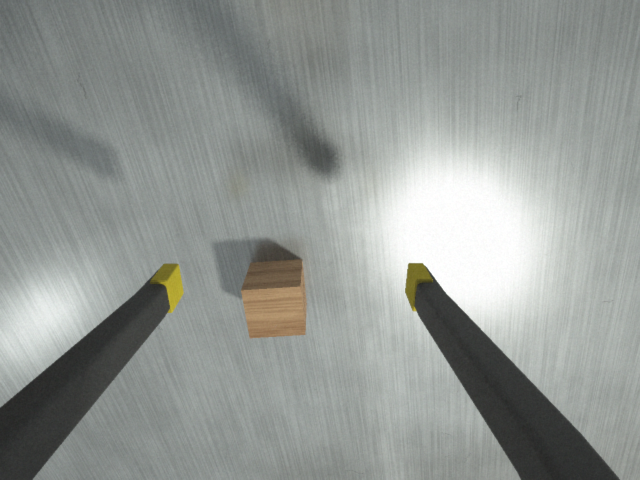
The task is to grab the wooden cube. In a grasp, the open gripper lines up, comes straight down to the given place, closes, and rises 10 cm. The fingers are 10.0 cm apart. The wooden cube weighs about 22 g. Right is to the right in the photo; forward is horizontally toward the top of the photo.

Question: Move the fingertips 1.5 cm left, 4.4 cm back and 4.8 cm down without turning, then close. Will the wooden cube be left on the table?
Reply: No

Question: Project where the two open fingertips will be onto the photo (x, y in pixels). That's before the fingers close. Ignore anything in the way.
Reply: (192, 302) and (357, 301)
